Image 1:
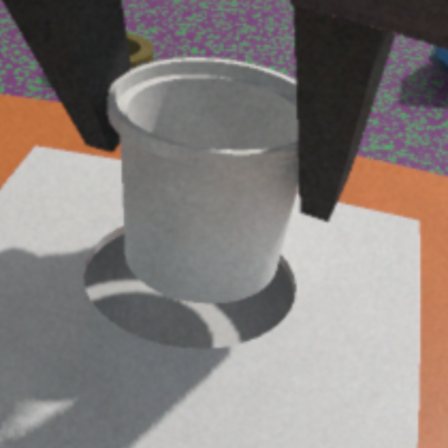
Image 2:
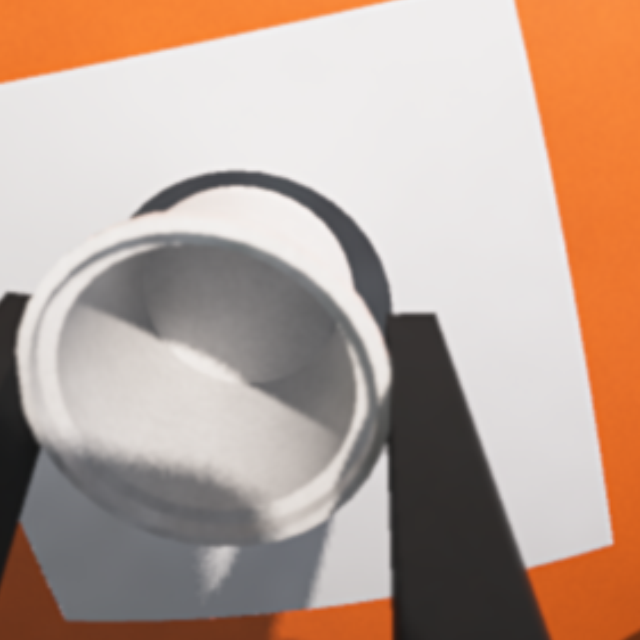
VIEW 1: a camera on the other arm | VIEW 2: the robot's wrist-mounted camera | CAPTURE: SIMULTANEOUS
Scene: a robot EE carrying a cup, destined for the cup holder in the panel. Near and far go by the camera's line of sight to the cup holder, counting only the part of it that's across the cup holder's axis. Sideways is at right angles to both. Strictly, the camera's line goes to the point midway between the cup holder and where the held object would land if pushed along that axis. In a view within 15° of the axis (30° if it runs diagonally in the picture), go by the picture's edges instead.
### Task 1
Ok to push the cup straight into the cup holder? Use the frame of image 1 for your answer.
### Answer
Yes. It's lined up and straight, so guide it straight in.
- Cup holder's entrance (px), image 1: [190, 274]
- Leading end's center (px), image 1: [201, 254]
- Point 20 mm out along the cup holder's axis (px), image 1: [203, 155]
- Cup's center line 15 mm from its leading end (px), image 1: [211, 166]
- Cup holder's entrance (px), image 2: [244, 311]
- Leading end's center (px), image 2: [242, 291]
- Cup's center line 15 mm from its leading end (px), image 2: [218, 347]
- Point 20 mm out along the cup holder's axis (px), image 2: [212, 392]
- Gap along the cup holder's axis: 1.9 mm
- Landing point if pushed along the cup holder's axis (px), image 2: [245, 285]
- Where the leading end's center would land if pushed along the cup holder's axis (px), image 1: [200, 264]
